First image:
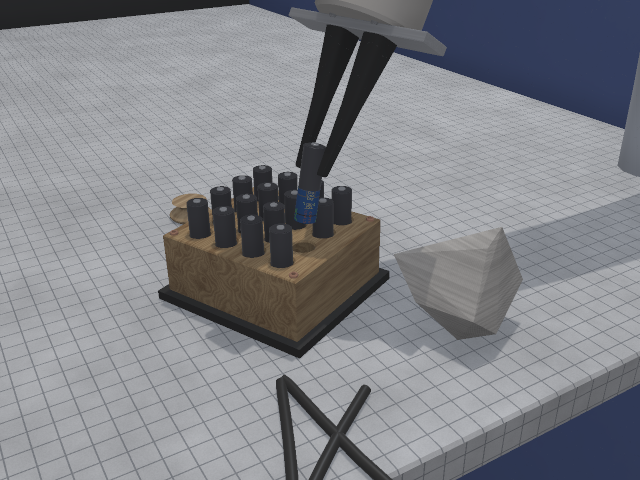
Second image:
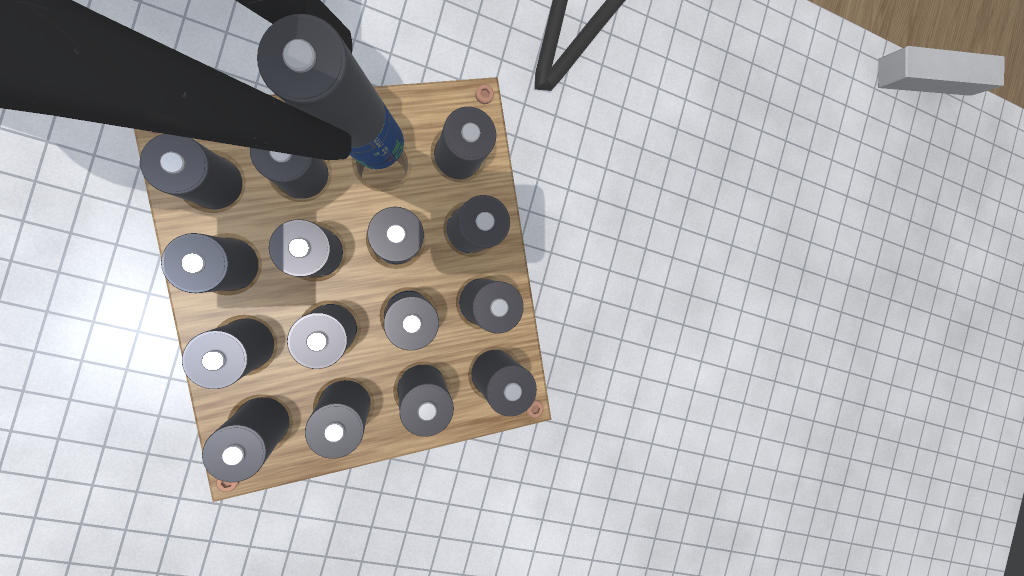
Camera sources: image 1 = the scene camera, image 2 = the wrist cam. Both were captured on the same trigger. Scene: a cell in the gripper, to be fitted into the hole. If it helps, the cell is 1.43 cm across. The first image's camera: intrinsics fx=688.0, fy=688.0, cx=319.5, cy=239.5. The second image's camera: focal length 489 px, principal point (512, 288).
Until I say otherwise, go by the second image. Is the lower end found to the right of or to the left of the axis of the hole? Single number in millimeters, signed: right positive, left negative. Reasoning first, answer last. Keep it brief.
Lower end at (376, 142), hole at (382, 162)
Gap along the axis ≈ 19.2 mm
Pushed straight in, it lands at (379, 158)
Its miss has a component of 3.0 px left
Scale that way ≈ 3.45 px/mm
Offset = 3.0 / 3.45 = 0.9 mm
Answer: -0.9
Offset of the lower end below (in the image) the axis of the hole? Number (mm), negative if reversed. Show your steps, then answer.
Lower end at (376, 142), hole at (382, 162)
Gap along the axis ≈ 19.2 mm
Pushed straight in, it lands at (379, 158)
Its miss has a component of 3.7 px toward the top of the picture
Scale that way ≈ 3.35 px/mm
Offset = 3.7 / 3.35 = 1.1 mm
Answer: -1.1
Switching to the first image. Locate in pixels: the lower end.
(304, 220)
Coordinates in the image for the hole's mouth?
(303, 246)
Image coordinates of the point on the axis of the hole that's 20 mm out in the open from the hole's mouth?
(302, 219)
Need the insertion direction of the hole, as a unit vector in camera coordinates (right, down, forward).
[0.01, 0.88, 0.47]
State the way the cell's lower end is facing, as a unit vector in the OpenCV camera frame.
[-0.14, 0.93, 0.34]
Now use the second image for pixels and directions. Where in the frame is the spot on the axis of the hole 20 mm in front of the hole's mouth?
(380, 145)
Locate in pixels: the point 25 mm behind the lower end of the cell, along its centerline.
(348, 110)
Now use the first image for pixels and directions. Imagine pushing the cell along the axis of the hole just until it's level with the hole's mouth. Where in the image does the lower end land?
(305, 246)
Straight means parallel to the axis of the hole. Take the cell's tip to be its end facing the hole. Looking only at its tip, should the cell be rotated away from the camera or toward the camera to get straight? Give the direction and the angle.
Away from the camera, 8°
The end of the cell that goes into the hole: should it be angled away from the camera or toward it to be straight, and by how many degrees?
Away from the camera, 8°
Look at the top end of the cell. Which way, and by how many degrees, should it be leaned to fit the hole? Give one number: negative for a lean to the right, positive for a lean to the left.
+8°
